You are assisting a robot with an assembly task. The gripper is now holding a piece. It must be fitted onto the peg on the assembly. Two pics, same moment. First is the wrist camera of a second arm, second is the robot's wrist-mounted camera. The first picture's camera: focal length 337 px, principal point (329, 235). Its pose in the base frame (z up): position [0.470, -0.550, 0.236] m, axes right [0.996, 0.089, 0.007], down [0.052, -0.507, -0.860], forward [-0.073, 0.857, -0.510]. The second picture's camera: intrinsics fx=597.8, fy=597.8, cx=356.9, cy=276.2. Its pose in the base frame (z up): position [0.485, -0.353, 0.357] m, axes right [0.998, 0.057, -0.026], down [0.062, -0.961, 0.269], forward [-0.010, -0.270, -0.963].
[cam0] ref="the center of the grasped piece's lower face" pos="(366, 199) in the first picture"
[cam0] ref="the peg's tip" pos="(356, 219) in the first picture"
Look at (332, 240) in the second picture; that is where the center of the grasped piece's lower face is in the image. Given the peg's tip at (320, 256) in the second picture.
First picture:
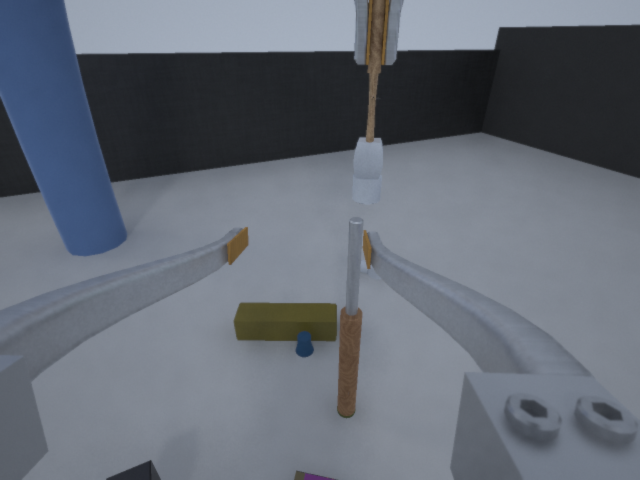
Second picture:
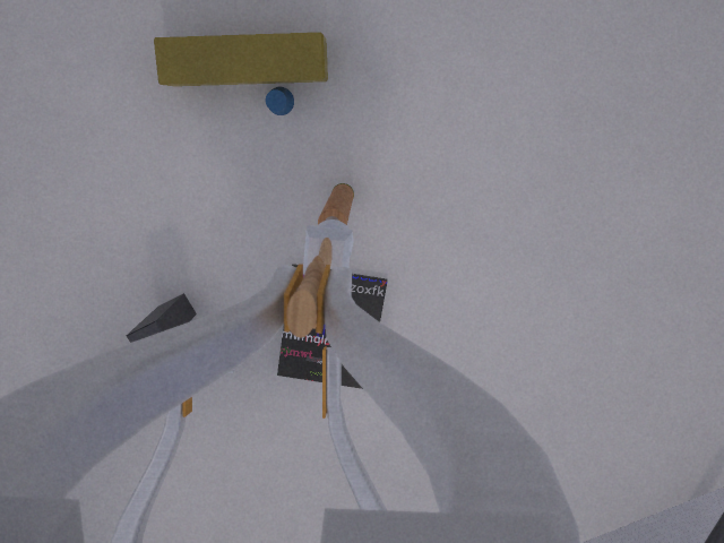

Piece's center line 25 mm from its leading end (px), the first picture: (369, 149)
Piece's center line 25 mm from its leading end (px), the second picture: (326, 254)
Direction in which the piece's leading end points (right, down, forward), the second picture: [0.03, -0.22, 0.98]
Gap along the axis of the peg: 7.7 mm
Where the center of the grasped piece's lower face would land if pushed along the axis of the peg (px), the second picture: (333, 235)
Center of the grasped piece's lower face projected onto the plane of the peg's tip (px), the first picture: (365, 212)
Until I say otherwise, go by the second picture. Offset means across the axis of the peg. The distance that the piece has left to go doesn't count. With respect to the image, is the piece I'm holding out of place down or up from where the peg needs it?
up
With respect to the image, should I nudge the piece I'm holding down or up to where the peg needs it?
down
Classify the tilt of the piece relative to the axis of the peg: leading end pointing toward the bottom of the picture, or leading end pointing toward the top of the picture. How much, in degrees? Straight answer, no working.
Down, 3°
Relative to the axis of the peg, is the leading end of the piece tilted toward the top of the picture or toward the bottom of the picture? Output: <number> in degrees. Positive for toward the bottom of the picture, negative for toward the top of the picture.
+3
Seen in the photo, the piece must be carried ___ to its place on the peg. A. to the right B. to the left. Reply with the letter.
B
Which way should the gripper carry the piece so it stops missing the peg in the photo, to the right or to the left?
It should carry it to the left.
